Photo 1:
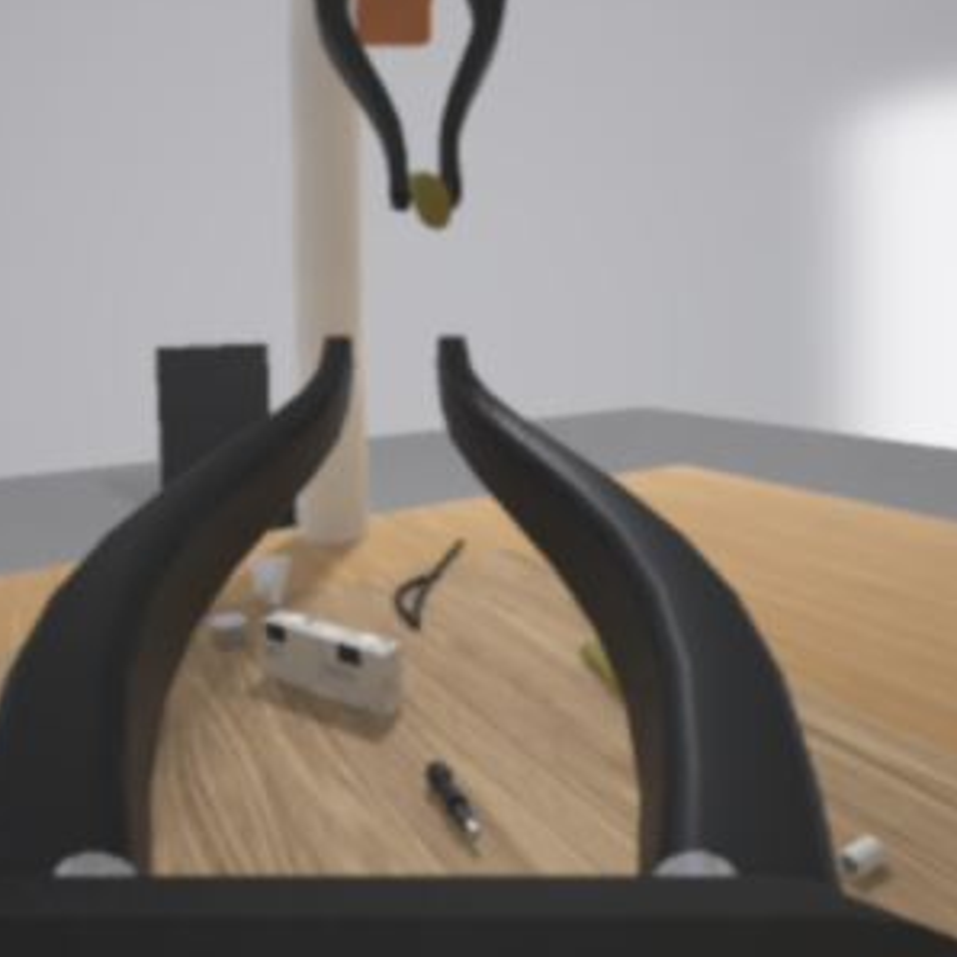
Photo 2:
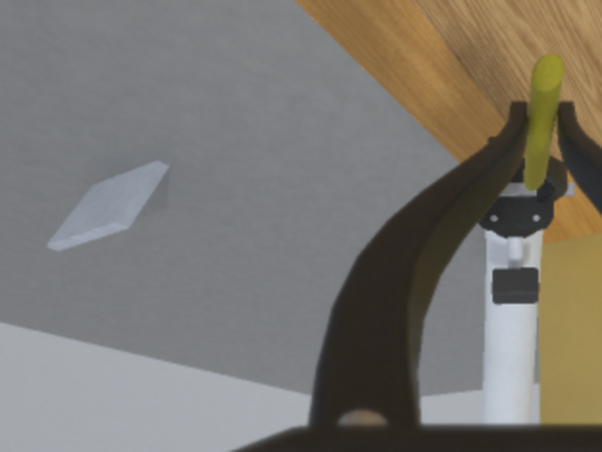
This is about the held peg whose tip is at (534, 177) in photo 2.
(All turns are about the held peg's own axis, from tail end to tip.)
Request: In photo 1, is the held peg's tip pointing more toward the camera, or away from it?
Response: toward
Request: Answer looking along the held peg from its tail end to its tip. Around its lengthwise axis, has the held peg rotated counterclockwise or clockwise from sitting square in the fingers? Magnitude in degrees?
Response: 20 degrees clockwise
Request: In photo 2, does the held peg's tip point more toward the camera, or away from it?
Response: away
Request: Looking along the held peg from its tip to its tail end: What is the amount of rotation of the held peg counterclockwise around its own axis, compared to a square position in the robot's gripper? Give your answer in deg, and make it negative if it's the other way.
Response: 20
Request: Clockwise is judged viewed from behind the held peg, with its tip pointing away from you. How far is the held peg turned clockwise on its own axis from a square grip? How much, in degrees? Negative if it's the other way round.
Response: 20
